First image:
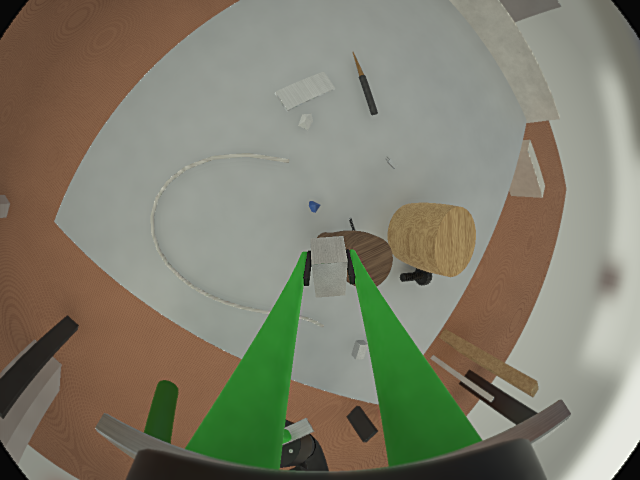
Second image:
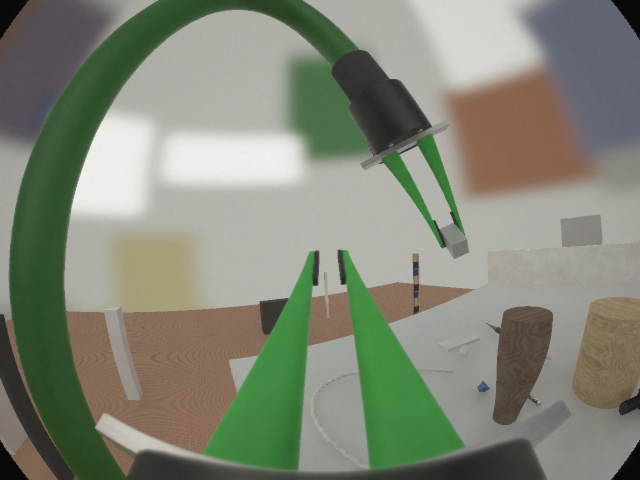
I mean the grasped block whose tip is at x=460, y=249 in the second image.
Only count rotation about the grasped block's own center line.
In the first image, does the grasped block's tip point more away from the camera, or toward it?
away
